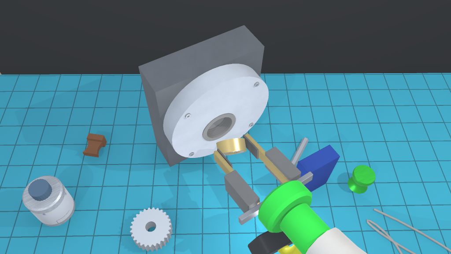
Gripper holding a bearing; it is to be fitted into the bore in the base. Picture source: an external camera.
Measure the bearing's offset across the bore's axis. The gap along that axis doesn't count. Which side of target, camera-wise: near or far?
Far.
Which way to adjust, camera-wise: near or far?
Near.
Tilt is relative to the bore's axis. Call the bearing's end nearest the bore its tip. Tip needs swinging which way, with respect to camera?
Away from the camera.
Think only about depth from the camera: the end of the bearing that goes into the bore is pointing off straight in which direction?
Toward the camera
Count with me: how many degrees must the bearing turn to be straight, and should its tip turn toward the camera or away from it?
18 degrees, away from the camera.
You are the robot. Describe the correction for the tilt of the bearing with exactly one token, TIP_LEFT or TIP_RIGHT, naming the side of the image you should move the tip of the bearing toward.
TIP_LEFT
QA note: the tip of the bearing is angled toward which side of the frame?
Right
